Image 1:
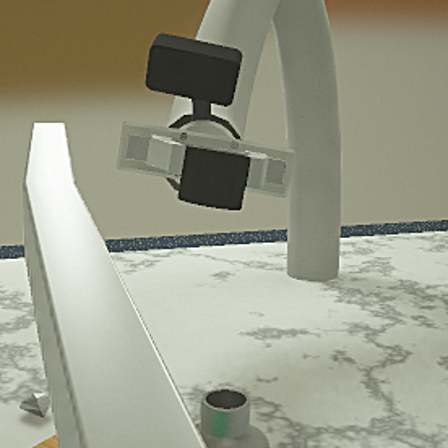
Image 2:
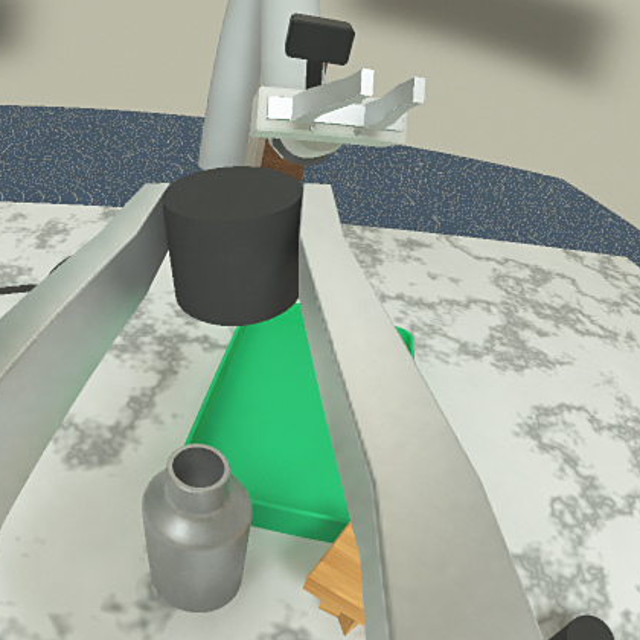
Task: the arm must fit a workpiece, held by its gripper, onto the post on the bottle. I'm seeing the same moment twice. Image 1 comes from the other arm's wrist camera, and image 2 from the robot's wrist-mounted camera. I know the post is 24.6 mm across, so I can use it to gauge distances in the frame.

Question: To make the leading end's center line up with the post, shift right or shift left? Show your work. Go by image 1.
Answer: Leading end at [209, 203], post at [226, 399]
Gap along the axis ≈ 92.7 mm
Pushed straight on, it lands at [207, 382]
Its miss has a component of 19.3 px left
Scale that way ≈ 1.99 px/mm
Offset = 19.3 / 1.99 = 9.7 mm
Answer: right
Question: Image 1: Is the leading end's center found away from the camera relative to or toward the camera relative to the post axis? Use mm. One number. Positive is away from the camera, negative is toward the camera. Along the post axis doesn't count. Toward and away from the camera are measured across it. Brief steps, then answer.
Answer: Image 1: leading end at [209, 203], post at [226, 399]
Image 2: leading end at [238, 288], post at [198, 466]
Let g be the gap along the axis, d the offset away from image 1's camera, and s the offset to the right in image 1
s ≈ -9.7 mm
In image 1 it looks 90.4 mm out along the axis: 0.89 g + 0.47 d + 0.01 s = 90.4
In image 2 it looks 42.7 mm out along the axis: 0.63 g - 0.77 d + 0.14 s = 42.7
Solving: g = 92.1 mm, d = 18.1 mm
Answer: 18.1
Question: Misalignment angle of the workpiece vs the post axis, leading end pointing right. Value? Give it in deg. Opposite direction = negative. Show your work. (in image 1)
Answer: Leading end at [209, 203]
20 mm back along its center line: [216, 162]
If it were straight, that would be at [208, 161]
The difference has a component of 7.4 px right
At about 2.13 px/mm, that's 7.4 / 2.13 = 3.5 mm
Its back end leans asin(3.5 / 20) = 10° that way, so its leading end points left
Answer: -10
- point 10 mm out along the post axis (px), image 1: [226, 380]
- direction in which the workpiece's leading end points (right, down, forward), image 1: [-0.15, 0.97, 0.19]
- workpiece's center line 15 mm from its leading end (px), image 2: [234, 232]
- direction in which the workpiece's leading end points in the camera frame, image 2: [-0.06, 0.83, 0.55]
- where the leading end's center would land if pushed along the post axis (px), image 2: [214, 510]
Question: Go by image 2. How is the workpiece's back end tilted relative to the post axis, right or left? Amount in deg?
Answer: 10° left
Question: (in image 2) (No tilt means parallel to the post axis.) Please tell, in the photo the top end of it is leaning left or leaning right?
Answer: left
